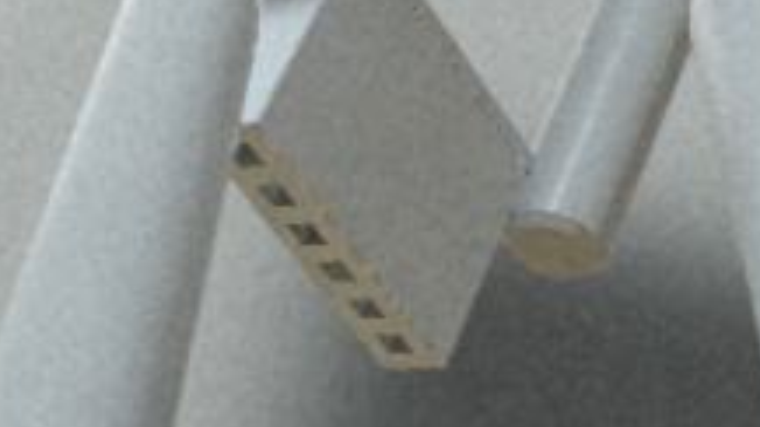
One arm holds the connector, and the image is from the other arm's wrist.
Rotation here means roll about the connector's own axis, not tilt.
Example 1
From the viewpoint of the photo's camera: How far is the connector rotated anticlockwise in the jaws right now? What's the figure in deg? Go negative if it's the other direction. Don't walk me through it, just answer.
-10.0
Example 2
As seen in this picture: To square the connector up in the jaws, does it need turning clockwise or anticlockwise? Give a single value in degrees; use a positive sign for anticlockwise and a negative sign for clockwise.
10.0
